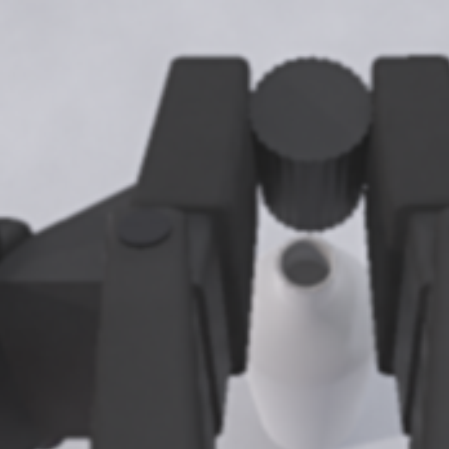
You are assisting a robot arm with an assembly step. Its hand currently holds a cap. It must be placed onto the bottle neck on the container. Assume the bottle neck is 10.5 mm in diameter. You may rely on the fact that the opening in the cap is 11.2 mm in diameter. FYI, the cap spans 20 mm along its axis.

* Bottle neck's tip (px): (306, 262)
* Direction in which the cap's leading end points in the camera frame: [0.01, 0.43, 0.90]
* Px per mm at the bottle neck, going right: 6.1

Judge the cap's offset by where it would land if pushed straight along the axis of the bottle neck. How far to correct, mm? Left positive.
0.9 mm

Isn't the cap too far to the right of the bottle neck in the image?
Yes
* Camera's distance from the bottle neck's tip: 12.4 cm
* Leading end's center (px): (311, 186)

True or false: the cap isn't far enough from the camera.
False

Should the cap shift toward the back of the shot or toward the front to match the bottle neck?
Toward the front
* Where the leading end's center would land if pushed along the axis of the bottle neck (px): (311, 243)
